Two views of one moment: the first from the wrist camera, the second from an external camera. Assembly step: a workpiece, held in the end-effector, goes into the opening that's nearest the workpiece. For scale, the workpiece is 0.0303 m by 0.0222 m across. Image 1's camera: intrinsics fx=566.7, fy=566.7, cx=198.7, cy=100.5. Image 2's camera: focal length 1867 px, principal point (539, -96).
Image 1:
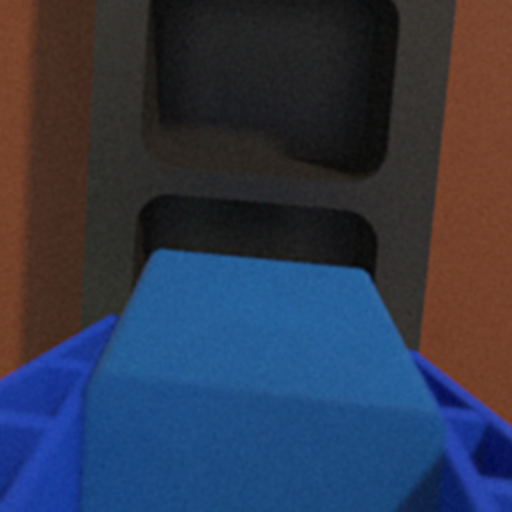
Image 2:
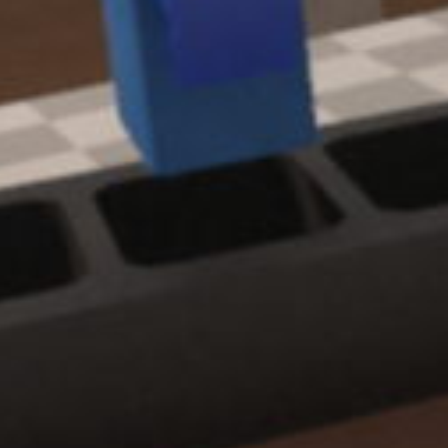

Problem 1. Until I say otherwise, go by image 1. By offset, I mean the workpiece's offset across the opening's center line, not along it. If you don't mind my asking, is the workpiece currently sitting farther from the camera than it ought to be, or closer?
farther
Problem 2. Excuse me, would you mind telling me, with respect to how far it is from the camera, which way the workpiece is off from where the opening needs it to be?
Too far from the camera
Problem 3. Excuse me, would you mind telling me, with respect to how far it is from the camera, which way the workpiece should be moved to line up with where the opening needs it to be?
Nearer the camera
